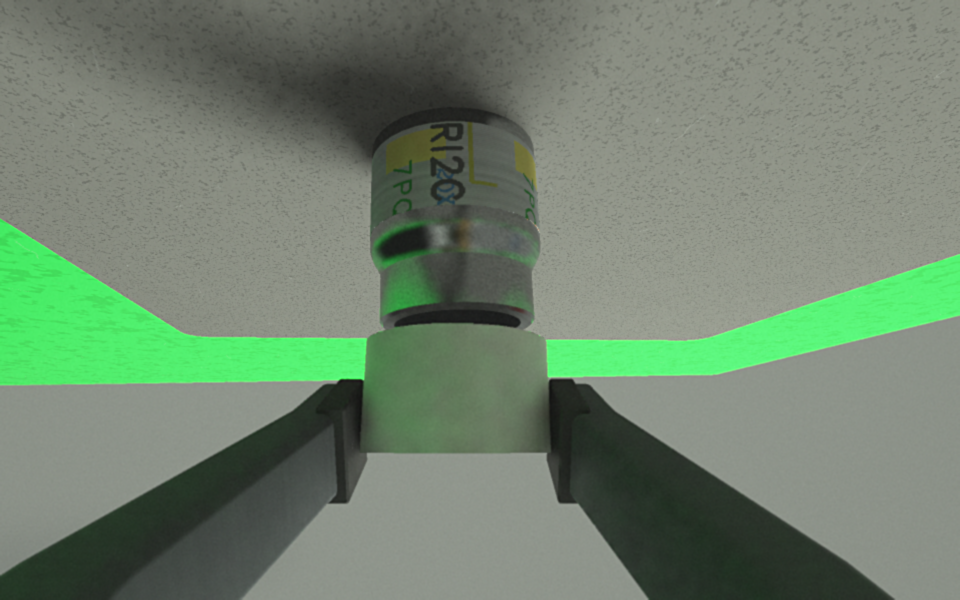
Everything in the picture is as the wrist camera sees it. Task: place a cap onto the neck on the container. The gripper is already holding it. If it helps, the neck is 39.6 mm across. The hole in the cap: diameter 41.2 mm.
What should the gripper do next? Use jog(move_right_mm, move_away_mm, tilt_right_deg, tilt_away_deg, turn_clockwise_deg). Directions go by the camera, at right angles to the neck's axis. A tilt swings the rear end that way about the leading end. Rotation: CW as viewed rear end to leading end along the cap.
jog(0.3, 0.0, 2, 0, 0)
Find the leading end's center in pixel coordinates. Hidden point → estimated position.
(457, 343)
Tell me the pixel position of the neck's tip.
(457, 325)
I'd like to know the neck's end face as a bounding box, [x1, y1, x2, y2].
[383, 306, 531, 340]
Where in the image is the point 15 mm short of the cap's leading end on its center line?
(456, 403)
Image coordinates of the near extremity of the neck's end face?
(457, 306)
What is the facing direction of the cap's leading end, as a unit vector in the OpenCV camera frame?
[0.00, -0.96, 0.27]
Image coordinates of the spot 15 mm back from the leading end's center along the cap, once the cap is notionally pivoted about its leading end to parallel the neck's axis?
(458, 403)
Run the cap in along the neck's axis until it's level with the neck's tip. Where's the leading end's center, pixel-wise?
(456, 325)
